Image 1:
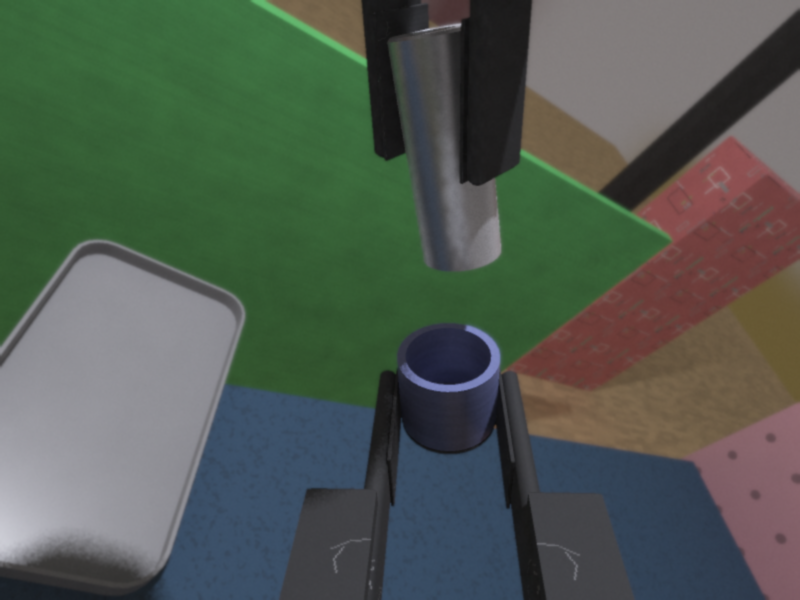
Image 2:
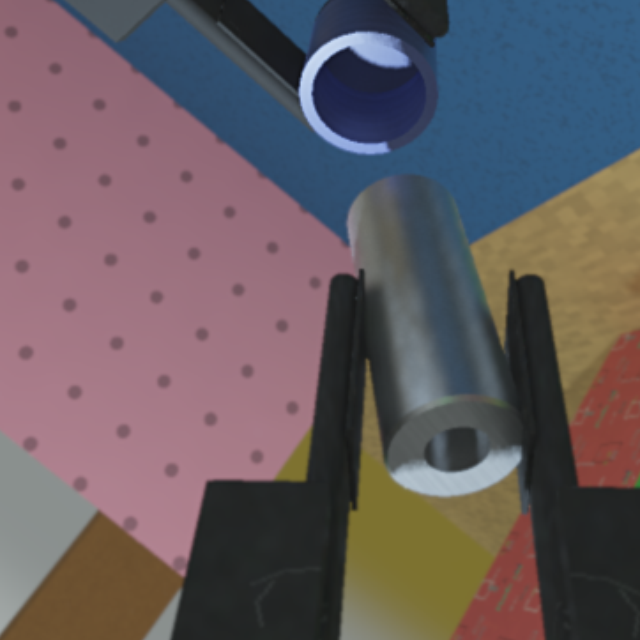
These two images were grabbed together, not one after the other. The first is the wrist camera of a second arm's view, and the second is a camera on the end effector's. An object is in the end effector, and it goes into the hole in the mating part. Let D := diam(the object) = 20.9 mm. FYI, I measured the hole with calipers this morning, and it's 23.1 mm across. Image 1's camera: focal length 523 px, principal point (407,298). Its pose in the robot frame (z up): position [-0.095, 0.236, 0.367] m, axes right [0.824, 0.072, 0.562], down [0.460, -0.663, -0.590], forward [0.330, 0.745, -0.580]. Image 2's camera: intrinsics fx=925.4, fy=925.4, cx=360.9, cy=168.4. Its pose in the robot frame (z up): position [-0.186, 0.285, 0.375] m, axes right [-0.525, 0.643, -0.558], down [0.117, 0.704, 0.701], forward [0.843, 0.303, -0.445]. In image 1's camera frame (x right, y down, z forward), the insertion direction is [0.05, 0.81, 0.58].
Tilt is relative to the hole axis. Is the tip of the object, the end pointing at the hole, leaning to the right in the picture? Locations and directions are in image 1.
Yes
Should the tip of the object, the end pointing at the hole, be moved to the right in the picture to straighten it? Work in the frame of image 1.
No
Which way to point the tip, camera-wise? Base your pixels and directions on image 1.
Away from the camera.
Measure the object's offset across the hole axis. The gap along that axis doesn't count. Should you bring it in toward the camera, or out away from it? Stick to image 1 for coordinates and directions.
In toward the camera
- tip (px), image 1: (461,253)
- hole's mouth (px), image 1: (448,354)
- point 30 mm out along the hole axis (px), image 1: (447,259)
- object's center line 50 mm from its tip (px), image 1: (436,50)
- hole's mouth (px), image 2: (368,95)
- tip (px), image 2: (402,220)
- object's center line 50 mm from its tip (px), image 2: (451,427)
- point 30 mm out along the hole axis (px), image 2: (360,180)
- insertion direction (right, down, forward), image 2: [0.05, -0.56, 0.83]
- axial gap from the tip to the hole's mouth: 22 mm
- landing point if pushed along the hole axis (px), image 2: (404,155)
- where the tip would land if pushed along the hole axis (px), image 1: (461,319)
